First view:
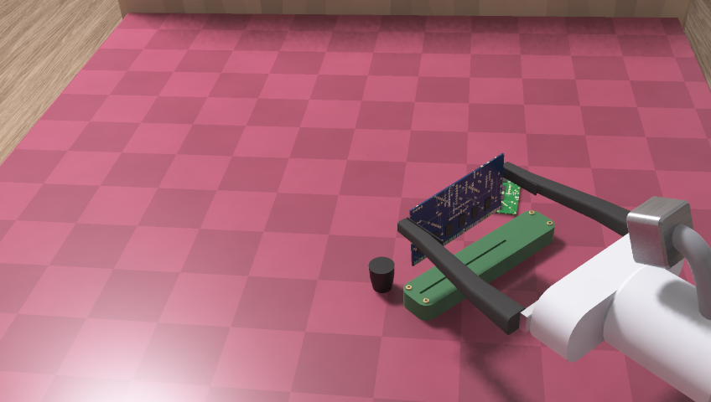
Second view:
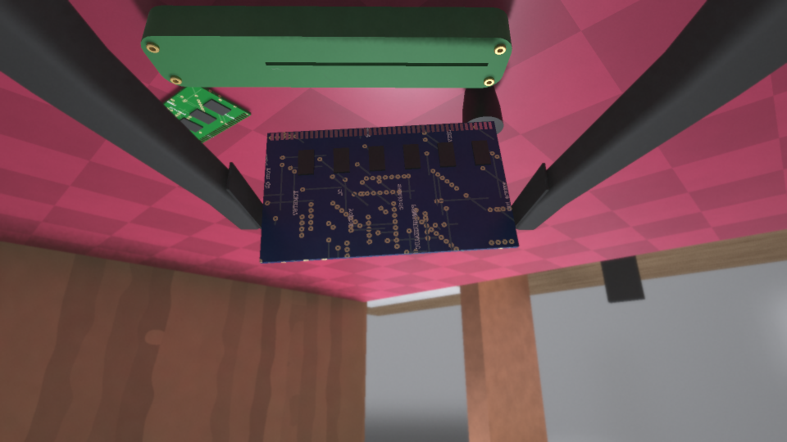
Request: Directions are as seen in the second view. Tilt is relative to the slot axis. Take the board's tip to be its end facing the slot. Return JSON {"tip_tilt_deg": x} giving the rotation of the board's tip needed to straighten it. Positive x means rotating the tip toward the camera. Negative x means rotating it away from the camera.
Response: {"tip_tilt_deg": 2}

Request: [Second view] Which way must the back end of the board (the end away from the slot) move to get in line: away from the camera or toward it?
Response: Away from the camera

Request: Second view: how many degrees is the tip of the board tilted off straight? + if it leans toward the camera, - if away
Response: -2°

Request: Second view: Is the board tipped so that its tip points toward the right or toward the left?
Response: Its tip points toward the left.

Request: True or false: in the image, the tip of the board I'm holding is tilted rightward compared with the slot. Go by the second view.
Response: False

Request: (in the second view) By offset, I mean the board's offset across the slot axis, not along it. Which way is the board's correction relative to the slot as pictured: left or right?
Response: Left

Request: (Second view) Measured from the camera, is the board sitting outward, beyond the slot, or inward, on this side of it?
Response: Outward
